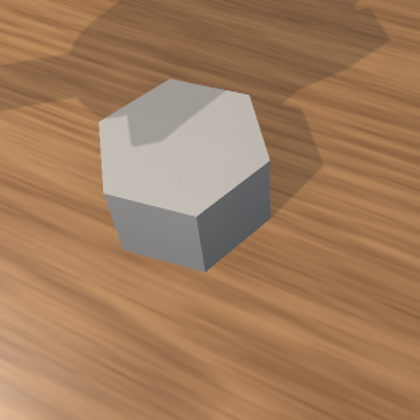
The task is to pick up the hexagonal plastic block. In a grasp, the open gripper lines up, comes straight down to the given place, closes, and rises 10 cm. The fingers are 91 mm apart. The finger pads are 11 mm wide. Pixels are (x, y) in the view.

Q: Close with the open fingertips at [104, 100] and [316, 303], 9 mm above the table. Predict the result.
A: It's held firmly, and lifts cleanly.
